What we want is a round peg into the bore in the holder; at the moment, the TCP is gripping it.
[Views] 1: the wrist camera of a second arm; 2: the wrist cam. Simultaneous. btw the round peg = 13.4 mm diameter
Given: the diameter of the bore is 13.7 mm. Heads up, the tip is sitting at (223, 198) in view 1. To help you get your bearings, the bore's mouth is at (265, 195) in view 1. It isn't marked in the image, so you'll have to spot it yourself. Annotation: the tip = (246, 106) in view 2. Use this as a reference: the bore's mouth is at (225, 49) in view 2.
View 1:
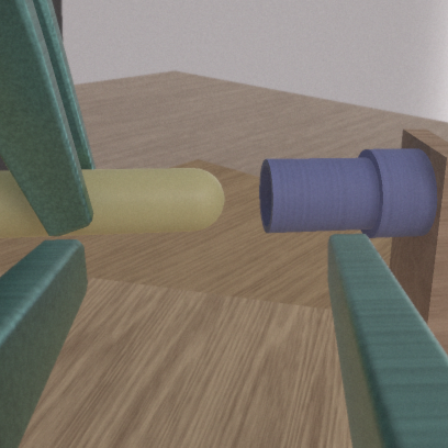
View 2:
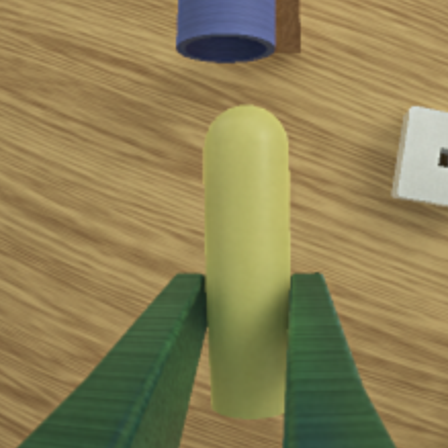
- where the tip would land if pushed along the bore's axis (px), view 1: (269, 197)
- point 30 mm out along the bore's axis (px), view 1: (128, 199)
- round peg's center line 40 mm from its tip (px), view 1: (26, 203)
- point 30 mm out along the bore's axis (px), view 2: (225, 232)
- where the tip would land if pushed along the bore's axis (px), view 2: (246, 47)
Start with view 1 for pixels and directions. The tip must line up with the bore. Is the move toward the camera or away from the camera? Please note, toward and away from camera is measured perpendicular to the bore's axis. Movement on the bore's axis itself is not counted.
away
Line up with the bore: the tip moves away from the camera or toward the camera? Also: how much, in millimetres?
away, 3.7 mm
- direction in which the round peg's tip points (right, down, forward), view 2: [-0.02, -1.00, 0.07]
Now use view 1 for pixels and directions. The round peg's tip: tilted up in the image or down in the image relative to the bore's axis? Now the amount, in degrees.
0°
